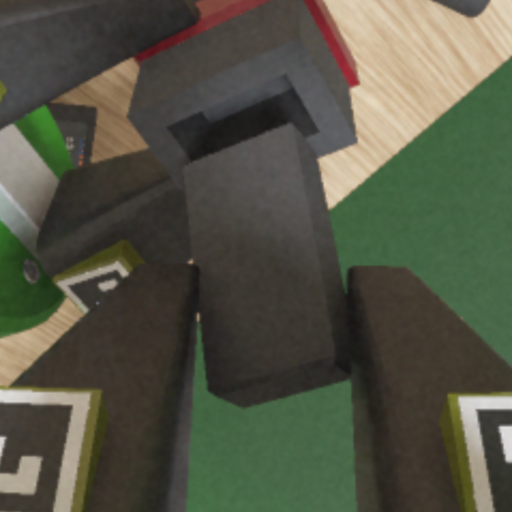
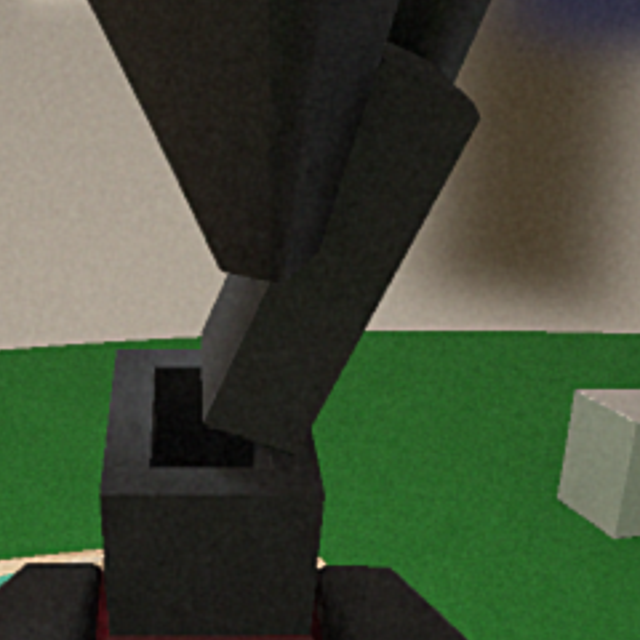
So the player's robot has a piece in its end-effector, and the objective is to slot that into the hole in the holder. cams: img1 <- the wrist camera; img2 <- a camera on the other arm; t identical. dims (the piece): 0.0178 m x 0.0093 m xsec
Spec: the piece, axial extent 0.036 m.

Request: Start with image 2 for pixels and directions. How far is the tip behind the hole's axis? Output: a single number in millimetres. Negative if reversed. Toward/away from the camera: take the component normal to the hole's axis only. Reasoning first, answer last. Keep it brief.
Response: Image 2: tip at [242, 395], hole at [208, 412]
Image 1: tip at [249, 155], hole at [243, 129]
Let g be the gap along the axis, d the offset away from image 2's camera, and s the offset to the right in image 2
s ≈ 3.3 mm
In image 2 it looks 1.7 mm out along the axis: 0.86 g + 0.51 d - 0.01 s = 1.7
In image 1 it looks 1.2 mm across the axis (right is positive): 0.89 d + 0.46 s = 1.2
Solving: g = 2.2 mm, d = -0.4 mm
So: -0.4

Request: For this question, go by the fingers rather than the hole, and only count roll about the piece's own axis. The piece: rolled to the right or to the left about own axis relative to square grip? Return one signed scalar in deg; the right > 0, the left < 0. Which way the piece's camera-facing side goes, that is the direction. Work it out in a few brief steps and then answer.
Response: Across its tip, its midline runs from [206, 383] to [278, 407]
Square in the fingers, that would run from [209, 375] to [276, 415]
So it's rolled about 26° to the right
So: 26

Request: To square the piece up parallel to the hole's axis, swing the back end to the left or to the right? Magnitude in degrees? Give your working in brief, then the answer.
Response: Tip at [242, 395]
30 mm back along its center line: [378, 123]
If it were straight, that would be at [252, 94]
The difference has a component of 128.0 px to the right
At about 11.79 px/mm, that's 128.0 / 11.79 = 10.9 mm
Its back end leans asin(10.9 / 30) = 21° that way, so its tip points to the left
So: left, 21 deg

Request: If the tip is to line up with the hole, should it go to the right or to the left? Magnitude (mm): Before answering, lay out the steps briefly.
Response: Tip at [242, 395], hole at [208, 412]
Gap along the axis ≈ 2.3 mm
Pushed straight in, it lands at [242, 415]
Its miss has a component of 33.3 px to the right
Scale that way ≈ 10.04 px/mm
Offset = 33.3 / 10.04 = 3.3 mm
So: left, 3.3 mm

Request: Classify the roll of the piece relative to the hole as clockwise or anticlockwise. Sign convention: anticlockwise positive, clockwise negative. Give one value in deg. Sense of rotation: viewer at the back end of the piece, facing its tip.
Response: 0
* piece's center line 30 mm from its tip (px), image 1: [278, 342]
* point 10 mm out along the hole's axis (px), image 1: [241, 169]
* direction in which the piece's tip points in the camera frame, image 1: [-0.13, -0.91, 0.40]
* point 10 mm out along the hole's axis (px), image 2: [210, 322]
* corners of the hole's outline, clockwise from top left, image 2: [154, 366], [258, 366], [273, 467], [149, 467]
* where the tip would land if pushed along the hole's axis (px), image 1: [250, 146]

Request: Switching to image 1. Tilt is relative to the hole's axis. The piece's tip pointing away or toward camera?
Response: toward
